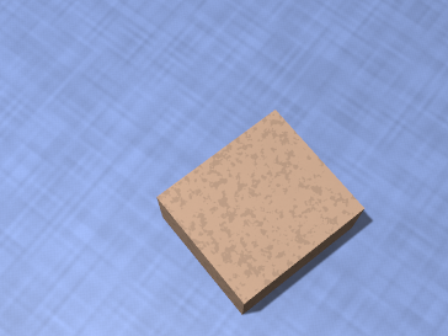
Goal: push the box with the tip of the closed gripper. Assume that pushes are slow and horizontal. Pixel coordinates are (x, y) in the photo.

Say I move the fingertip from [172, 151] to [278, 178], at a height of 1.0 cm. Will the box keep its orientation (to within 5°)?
No
